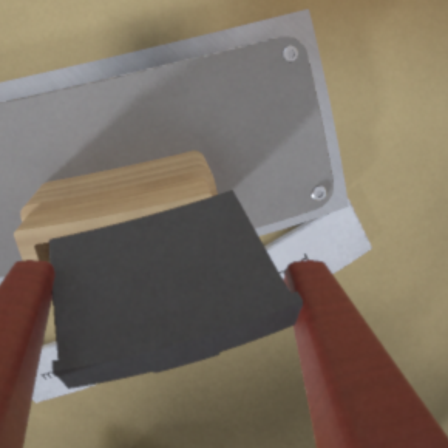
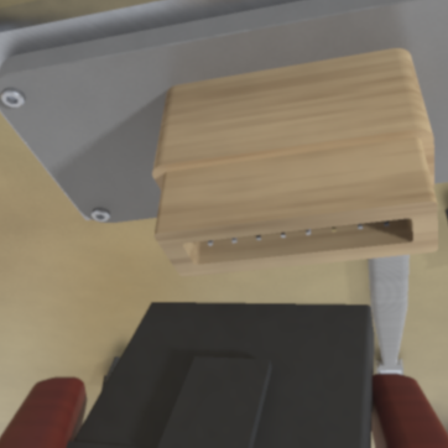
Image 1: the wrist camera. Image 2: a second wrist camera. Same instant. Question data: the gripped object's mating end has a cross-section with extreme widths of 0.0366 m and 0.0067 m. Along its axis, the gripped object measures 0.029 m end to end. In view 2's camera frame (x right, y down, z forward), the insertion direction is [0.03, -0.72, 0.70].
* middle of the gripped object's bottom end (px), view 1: [144, 227]
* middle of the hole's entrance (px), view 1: [117, 245]
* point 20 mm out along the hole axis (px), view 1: [109, 290]
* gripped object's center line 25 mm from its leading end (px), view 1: [176, 333]
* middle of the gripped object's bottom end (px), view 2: [257, 318]
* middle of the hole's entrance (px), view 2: [296, 242]
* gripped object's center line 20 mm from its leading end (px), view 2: [225, 425]
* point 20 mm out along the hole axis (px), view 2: [301, 369]
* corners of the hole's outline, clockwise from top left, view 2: [181, 243], [412, 217], [413, 242], [194, 264]
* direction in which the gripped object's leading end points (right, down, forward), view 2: [0.23, -0.37, 0.90]
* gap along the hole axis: 9 mm
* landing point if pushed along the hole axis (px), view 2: [258, 267]
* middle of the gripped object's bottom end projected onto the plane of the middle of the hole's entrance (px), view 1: [145, 211]

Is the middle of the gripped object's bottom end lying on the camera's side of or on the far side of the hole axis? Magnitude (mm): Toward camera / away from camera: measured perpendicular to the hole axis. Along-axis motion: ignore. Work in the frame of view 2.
far side, 8 mm

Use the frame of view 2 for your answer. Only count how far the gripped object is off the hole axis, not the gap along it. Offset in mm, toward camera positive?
-8 mm

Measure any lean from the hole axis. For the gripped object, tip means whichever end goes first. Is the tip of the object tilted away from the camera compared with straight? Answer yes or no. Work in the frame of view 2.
yes

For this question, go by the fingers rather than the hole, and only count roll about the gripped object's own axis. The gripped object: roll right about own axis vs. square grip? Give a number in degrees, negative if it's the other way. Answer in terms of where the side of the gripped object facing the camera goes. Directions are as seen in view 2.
-10

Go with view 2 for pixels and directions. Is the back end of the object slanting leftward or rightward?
It slants leftward.

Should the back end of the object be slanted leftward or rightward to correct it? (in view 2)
It should be slanted rightward.

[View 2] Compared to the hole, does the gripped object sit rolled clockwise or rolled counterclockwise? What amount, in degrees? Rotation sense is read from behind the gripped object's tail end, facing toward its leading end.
0 degrees

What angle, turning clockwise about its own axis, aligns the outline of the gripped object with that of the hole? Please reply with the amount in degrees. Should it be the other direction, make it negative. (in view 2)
0

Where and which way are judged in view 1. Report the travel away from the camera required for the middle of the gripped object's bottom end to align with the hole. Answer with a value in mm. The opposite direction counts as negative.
9

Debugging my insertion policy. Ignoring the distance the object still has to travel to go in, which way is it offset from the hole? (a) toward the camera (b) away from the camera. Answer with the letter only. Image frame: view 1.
a
